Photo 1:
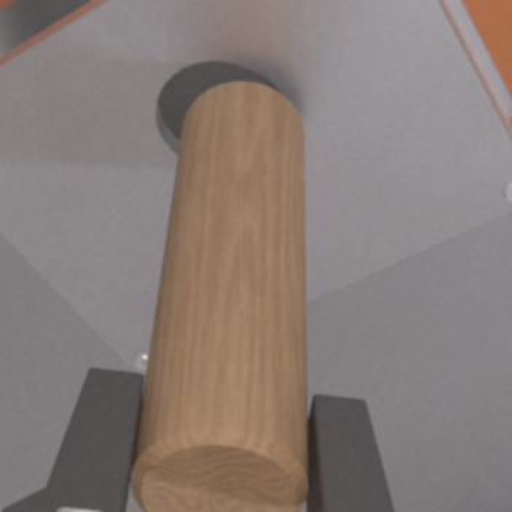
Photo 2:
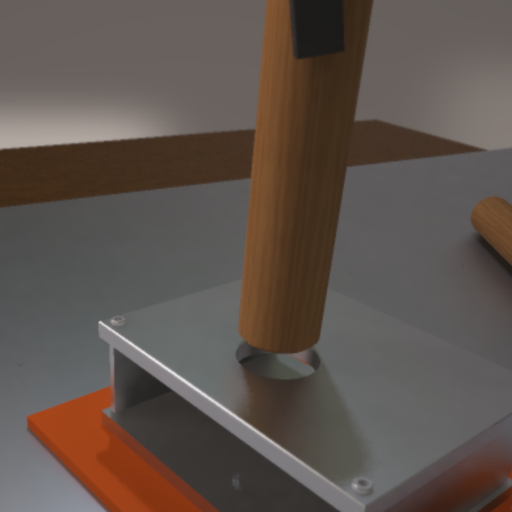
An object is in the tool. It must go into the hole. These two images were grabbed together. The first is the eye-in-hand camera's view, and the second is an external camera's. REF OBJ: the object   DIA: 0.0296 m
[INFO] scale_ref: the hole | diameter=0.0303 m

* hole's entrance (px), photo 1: (216, 117)
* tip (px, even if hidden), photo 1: (243, 132)
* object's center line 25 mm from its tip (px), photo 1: (239, 190)
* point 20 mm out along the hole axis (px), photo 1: (212, 162)
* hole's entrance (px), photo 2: (277, 357)
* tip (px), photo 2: (278, 336)
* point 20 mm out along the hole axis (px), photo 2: (284, 306)
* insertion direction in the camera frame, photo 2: [-0.04, 0.86, 0.52]
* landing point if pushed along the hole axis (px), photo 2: (276, 347)
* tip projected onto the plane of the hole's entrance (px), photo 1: (244, 122)

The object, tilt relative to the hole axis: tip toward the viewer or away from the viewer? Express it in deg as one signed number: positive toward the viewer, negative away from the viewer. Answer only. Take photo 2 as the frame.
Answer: 0

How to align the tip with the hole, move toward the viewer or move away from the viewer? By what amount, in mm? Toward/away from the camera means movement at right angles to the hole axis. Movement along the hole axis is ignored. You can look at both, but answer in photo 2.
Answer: 7 mm toward

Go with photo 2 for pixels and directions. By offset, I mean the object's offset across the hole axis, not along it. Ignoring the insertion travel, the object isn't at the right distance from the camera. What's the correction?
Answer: Bring it closer to the camera.

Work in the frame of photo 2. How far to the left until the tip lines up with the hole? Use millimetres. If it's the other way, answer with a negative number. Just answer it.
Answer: -1

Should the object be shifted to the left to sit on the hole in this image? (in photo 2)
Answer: No
